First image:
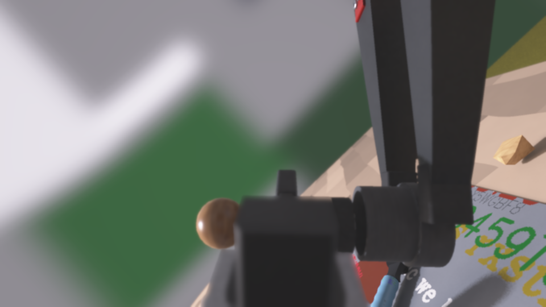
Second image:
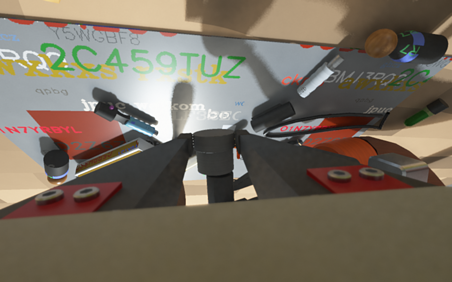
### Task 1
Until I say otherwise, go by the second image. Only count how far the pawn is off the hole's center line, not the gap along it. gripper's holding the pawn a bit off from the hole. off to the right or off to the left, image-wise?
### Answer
to the right

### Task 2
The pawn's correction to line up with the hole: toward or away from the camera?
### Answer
Toward

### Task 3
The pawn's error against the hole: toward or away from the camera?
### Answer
Away

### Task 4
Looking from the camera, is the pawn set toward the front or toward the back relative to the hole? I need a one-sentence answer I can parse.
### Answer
It is set toward the back.
